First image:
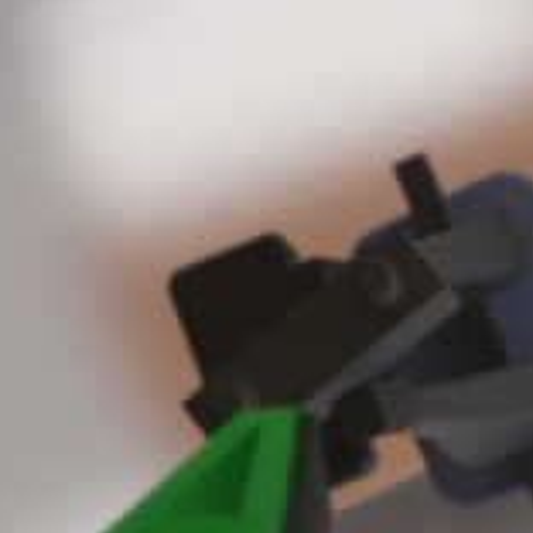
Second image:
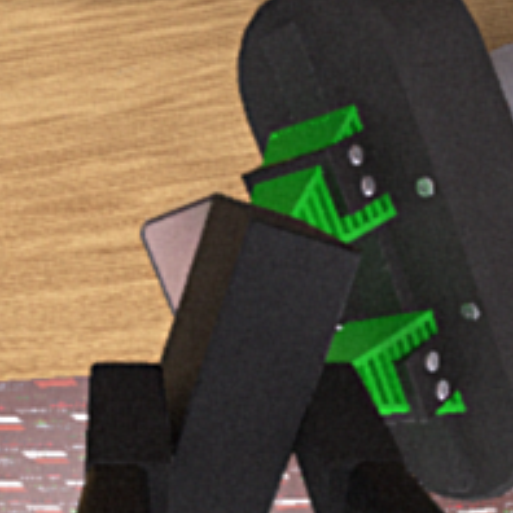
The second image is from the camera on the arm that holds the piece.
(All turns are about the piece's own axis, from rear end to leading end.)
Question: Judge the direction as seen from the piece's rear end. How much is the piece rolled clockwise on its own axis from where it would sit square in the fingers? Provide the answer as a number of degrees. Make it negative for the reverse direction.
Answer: +16
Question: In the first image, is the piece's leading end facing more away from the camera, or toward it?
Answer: toward
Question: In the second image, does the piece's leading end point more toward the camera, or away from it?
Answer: away
